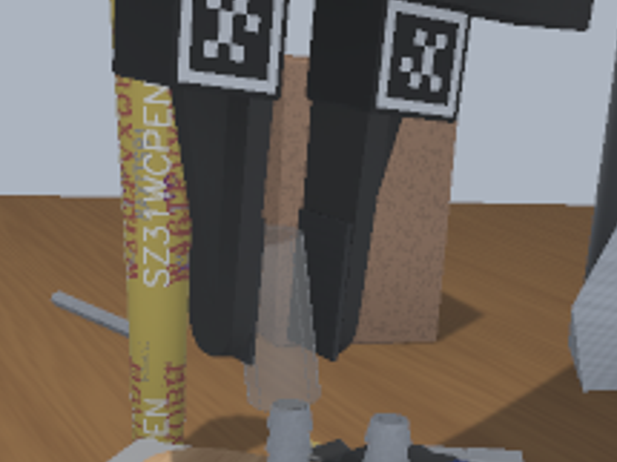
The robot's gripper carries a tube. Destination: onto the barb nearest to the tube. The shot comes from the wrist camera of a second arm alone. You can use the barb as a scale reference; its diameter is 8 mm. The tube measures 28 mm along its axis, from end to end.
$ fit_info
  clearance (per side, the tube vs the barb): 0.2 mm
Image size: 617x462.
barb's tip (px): (291, 404)
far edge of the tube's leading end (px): (284, 384)
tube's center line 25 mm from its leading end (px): (266, 252)
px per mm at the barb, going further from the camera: 1.8
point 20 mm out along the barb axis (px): (296, 287)
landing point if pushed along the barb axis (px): (284, 406)
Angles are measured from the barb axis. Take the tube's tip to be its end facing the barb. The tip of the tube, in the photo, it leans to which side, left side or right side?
right
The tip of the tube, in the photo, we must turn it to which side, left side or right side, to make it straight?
left
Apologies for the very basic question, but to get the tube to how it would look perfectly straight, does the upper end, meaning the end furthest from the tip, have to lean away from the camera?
Yes
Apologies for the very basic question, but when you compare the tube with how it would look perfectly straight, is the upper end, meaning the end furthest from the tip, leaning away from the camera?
No
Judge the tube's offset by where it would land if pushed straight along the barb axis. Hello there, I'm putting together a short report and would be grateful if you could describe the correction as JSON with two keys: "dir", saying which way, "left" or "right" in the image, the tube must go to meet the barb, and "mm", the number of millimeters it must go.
{"dir": "right", "mm": 1.1}
